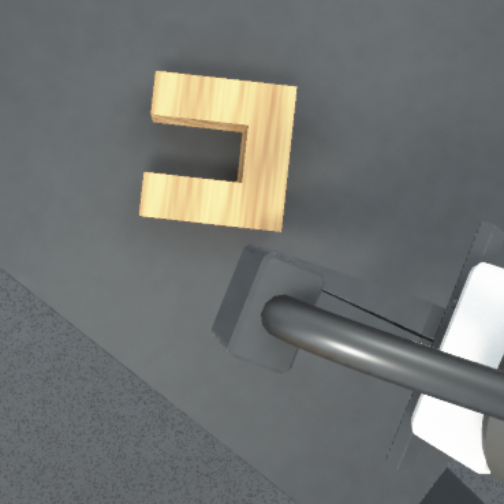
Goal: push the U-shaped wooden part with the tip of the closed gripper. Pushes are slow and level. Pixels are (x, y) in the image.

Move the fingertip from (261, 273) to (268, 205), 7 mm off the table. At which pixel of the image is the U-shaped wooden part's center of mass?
(224, 154)

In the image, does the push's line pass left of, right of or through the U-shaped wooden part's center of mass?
Right of it

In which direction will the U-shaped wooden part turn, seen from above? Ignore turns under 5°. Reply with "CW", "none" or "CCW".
CCW
